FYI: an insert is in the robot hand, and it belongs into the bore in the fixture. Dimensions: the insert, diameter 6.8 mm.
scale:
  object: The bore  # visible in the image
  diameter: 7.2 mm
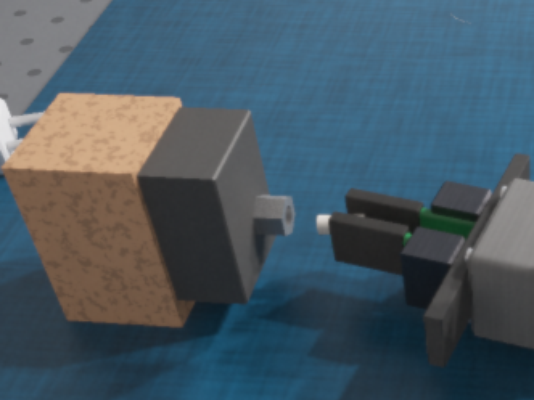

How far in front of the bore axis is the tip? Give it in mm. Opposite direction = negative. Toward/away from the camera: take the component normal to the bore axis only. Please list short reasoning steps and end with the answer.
Tip at (319, 225), bore at (288, 216)
Gap along the axis ≈ 10.4 mm
Pushed straight in, it lands at (290, 223)
Its miss has a component of 2.0 px away from the viewer
Scale that way ≈ 0.89 px/mm
Offset = 2.0 / 0.89 = 2.2 mm
So: -2.2
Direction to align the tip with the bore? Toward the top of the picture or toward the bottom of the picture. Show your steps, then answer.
Tip at (319, 225), bore at (288, 216)
Gap along the axis ≈ 10.4 mm
Pushed straight in, it lands at (290, 223)
Its miss has a component of 7.5 px toward the bottom of the picture
Scale that way ≈ 2.88 px/mm
Offset = 7.5 / 2.88 = 2.6 mm
So: Up
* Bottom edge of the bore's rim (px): (288, 226)
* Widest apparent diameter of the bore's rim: 21 px
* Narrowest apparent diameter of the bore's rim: 6 px
